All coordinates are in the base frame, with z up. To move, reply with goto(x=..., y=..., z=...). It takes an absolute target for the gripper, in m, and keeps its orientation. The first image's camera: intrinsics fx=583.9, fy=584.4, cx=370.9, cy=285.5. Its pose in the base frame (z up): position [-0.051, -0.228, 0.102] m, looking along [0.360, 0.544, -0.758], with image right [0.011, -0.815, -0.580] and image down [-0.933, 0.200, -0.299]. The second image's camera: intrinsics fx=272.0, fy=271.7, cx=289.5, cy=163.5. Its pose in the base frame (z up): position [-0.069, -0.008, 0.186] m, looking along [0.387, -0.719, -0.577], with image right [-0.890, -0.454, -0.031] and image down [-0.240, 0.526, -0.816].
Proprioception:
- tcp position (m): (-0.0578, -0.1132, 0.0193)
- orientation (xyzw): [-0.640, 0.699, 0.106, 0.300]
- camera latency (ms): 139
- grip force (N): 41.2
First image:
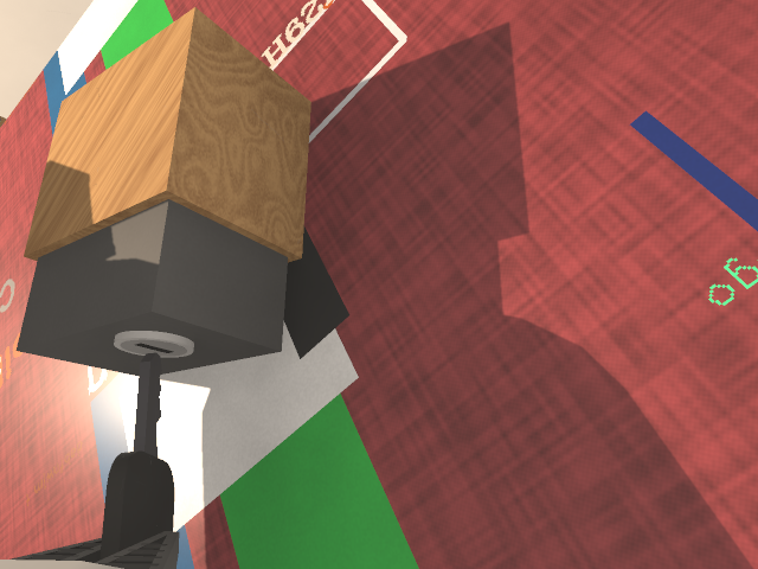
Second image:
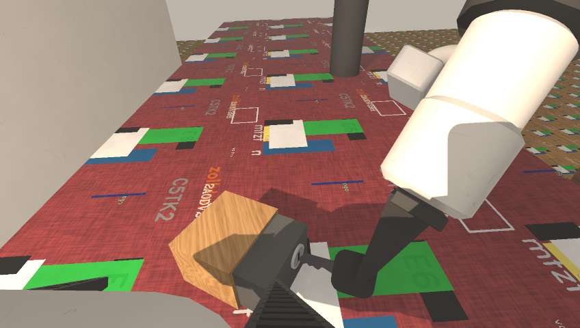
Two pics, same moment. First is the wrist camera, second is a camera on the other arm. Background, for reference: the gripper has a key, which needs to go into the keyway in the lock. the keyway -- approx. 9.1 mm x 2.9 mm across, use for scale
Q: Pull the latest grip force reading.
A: 41.2 N
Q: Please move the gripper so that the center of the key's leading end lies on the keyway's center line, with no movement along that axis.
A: goto(x=-0.0578, y=-0.1137, z=0.0196)
